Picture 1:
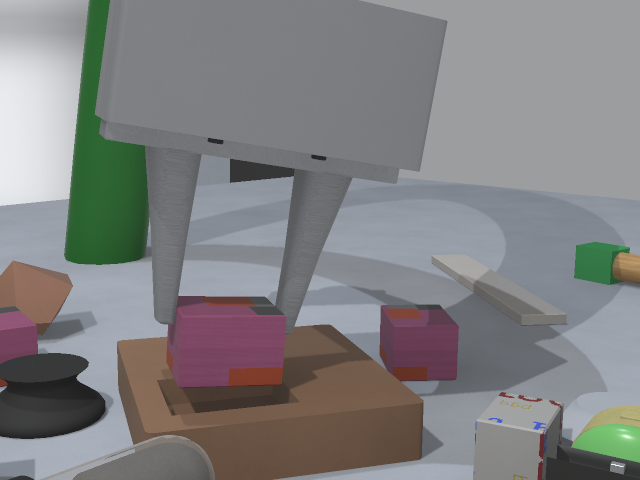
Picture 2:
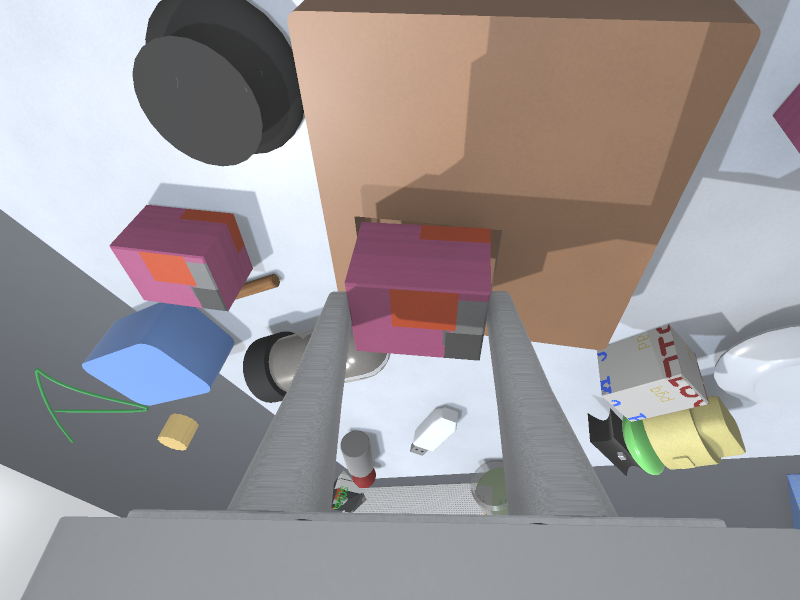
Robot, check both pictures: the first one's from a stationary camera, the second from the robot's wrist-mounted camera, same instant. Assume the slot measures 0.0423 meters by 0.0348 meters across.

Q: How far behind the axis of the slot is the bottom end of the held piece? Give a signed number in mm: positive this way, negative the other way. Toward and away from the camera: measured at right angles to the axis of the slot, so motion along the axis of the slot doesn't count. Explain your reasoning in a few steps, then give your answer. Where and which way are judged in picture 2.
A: Picture 2: leading end at x=424, y=261, slot at x=425, y=267
Picture 1: leading end at x=222, y=374, slot at x=225, y=390
Let g be the gap along the axis, d the offset away from picture 2's camera, and s the offset to the right in picture 2
s ≈ -0.8 mm
In picture 2 it looks -1.8 mm out along the axis: 0.7 g + 0.72 d = -1.8
In picture 1 it looks 5.7 mm out along the axis: 0.94 g - 0.34 d + 0.02 s = 5.7
Solving: g = 3.8 mm, d = -6.2 mm
=> -6.2

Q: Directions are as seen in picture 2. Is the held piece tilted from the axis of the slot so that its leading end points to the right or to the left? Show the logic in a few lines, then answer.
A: Leading end at x=424, y=261
20 mm back along its center line: x=418, y=312
If it were straight, that would be at x=413, y=311
The difference has a component of 5.1 px to the right
At about 3.75 px/mm, that's 5.1 / 3.75 = 1.4 mm
Its rear end leans asin(1.4 / 20) = 4° that way, so its leading end points to the left
=> Left
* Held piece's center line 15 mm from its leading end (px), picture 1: x=225, y=332
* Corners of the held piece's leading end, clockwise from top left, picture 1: x=167, y=363, x=260, y=361, x=279, y=385, x=179, y=388
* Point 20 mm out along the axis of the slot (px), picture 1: x=225, y=334
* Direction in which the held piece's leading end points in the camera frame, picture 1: [-0.08, 0.98, 0.16]
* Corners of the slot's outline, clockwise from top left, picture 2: x=354, y=216, x=502, y=230, x=488, y=312, x=364, y=297
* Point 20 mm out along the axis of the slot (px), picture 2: x=415, y=316
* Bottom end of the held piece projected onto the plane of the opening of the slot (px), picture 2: x=426, y=252
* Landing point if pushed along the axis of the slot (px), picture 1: x=222, y=384
